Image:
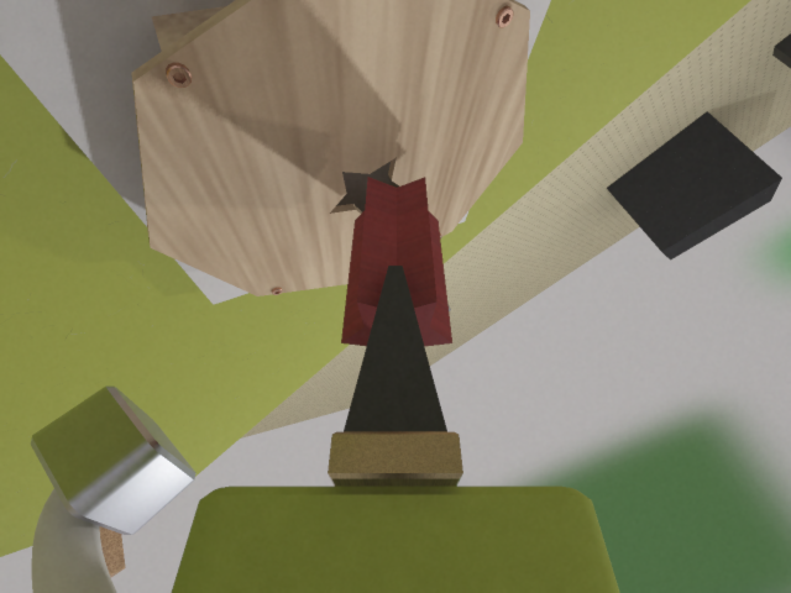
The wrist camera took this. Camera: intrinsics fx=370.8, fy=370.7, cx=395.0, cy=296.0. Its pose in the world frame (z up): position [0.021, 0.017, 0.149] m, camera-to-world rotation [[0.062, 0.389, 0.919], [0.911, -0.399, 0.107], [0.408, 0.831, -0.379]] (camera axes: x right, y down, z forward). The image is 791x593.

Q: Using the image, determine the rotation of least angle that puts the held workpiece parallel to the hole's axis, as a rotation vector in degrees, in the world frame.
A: [-22, 18, 0]
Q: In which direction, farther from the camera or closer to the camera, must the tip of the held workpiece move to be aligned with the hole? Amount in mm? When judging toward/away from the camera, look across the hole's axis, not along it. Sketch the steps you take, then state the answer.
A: Leading end at (396, 209), hole at (369, 192)
Gap along the axis ≈ 16.4 mm
Pushed straight in, it lands at (382, 184)
Its miss has a component of 0.7 px closer to the camera
Scale that way ≈ 1.32 px/mm
Offset = 0.7 / 1.32 = 0.5 mm
Answer: farther, 0.5 mm
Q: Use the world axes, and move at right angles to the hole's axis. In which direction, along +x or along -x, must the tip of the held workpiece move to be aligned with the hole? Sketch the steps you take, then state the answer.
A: Move right ≈ -7.5 mm, along [-0.21, 0.98, 0.00]
Move farther from the camera ≈ 0.5 mm, along [0.98, 0.21, 0.00]
x: -7.5 × -0.21 + 0.5 × 0.98 = 2.1 mm
Answer: +x
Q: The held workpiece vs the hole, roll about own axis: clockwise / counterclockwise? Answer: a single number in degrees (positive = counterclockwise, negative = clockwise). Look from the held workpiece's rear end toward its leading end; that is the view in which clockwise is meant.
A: 2
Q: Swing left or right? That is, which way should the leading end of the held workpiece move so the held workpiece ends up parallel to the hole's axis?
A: left
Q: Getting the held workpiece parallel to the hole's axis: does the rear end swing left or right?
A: right
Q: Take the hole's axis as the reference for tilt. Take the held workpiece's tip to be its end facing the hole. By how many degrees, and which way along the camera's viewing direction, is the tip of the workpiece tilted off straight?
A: 23° away from the camera
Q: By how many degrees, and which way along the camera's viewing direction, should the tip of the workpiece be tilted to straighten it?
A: 23° toward the camera
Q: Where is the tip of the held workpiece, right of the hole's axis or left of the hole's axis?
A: right
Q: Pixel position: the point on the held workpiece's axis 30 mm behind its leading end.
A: (396, 253)
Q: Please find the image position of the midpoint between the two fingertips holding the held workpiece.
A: (395, 304)
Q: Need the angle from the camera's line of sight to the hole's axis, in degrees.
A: 52 degrees
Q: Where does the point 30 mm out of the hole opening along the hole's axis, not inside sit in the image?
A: (394, 240)
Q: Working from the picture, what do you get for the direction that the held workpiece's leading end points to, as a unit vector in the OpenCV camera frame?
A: [0.00, -0.77, 0.64]
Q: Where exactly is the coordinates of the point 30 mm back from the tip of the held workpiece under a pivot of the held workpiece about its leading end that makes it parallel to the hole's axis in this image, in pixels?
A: (424, 260)
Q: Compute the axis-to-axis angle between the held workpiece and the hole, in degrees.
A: 28 degrees
